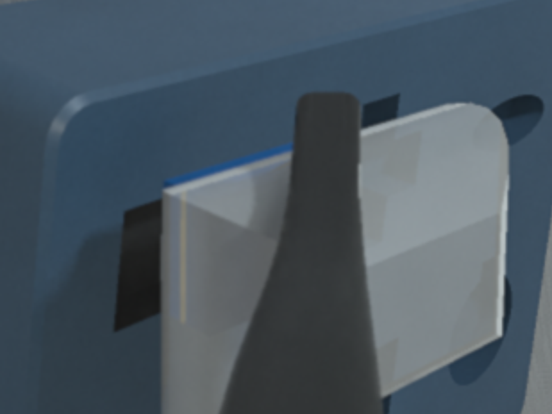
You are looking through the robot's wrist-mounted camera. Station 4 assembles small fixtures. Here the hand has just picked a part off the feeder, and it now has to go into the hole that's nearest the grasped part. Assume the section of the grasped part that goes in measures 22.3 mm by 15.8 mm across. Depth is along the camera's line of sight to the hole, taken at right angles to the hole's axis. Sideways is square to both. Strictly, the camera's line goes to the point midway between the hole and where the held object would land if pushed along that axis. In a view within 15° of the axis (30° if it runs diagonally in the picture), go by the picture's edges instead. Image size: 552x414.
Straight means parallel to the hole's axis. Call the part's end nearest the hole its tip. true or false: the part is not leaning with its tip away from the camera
false
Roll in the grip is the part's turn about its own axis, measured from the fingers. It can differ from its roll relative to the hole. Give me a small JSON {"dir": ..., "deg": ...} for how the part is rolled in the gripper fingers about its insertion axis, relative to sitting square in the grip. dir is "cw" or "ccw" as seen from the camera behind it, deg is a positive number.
{"dir": "cw", "deg": 11.4}
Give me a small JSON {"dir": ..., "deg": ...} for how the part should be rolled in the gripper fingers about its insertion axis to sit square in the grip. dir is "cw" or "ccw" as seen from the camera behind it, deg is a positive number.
{"dir": "ccw", "deg": 11.4}
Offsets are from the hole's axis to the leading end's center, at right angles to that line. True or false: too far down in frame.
False
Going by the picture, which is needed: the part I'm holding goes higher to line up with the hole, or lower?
lower
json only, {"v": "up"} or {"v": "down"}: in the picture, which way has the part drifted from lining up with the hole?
{"v": "up"}
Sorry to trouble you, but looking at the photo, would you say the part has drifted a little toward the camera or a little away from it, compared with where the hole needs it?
toward
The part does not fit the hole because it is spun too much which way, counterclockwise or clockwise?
counterclockwise
